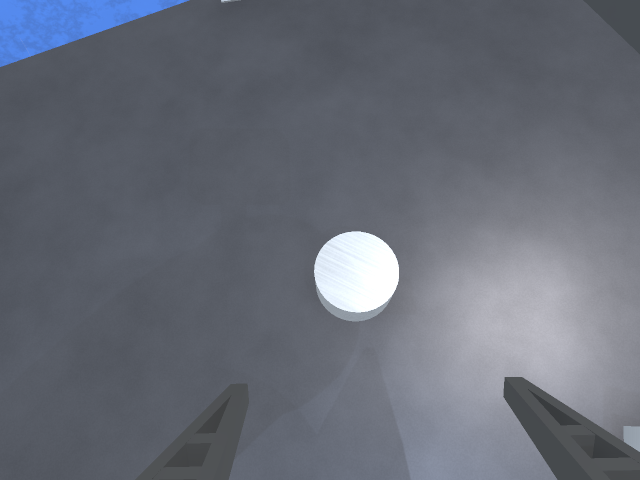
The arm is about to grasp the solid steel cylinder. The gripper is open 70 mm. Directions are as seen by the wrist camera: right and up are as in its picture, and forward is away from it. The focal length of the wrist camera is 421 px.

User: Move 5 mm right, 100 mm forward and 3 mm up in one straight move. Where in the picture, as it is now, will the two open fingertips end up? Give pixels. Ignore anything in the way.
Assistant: [290, 316] and [427, 312]

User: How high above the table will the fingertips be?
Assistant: 19 mm

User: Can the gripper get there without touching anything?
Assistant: Yes.

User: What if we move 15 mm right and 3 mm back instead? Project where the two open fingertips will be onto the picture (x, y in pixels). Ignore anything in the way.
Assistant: [303, 396] and [565, 390]
